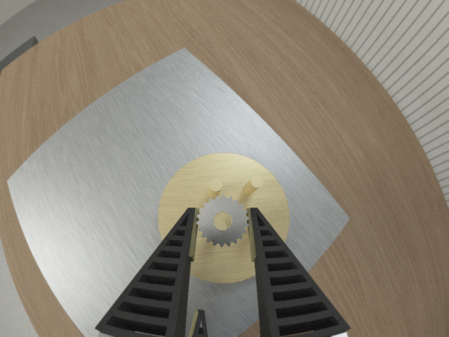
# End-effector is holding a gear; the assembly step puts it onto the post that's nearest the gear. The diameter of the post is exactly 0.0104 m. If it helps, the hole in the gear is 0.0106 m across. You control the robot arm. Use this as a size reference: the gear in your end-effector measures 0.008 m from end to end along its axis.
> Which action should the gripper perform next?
Swing the gear's rear end 6 deg to the right, pivoting on its leading end. Shift the gear 1.1 mm to the right and 2.6 mm toward the bottom of the picture. Then push it straight on.
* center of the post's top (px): (219, 227)
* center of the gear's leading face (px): (222, 221)

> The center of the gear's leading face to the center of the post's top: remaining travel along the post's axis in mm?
Hard to tell when looking along the axis: probably 22 to 39 mm. A side view would settle it.
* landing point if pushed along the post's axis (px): (218, 224)
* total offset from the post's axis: 2.8 mm
